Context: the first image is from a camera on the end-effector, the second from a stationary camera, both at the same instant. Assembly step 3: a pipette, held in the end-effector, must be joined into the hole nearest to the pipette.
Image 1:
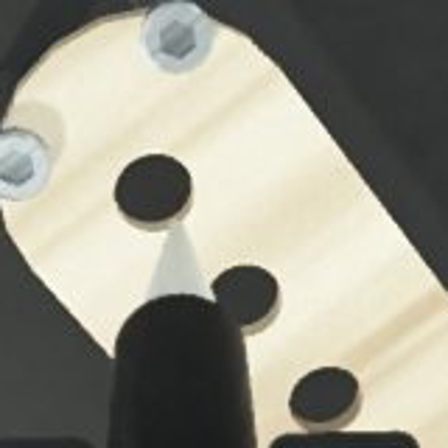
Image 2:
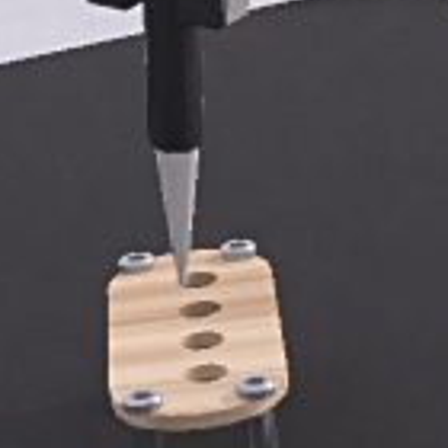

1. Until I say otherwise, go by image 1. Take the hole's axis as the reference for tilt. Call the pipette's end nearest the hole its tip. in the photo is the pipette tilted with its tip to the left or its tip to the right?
right

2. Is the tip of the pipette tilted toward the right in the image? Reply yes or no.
yes

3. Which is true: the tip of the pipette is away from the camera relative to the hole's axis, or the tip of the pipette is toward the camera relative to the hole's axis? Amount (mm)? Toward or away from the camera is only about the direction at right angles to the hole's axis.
2.6 mm toward

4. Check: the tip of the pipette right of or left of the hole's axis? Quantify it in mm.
0.9 mm right

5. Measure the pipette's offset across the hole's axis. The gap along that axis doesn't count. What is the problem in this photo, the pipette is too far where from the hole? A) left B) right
B

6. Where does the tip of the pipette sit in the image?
(177, 228)

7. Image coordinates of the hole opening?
(154, 193)

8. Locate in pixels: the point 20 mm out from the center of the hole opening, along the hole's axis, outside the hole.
(179, 272)

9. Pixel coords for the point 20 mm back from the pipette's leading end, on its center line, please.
(179, 326)

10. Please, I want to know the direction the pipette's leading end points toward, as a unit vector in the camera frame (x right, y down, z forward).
[-0.02, -0.44, 0.90]

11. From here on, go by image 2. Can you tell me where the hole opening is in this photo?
(205, 373)

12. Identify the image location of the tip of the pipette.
(182, 282)

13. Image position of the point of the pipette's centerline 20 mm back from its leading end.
(177, 167)

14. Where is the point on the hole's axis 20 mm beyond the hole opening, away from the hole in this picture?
(190, 261)

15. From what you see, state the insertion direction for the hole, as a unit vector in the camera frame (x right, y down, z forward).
[0.12, 0.89, 0.44]

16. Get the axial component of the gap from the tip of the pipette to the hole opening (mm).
17.3

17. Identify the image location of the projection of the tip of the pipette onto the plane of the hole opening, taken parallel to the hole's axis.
(195, 379)

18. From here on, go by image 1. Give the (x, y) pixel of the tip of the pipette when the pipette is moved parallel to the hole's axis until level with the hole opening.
(155, 164)

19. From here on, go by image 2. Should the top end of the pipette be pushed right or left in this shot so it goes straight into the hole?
Left.

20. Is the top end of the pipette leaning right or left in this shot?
Right.

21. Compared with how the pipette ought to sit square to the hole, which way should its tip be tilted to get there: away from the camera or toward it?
Toward it
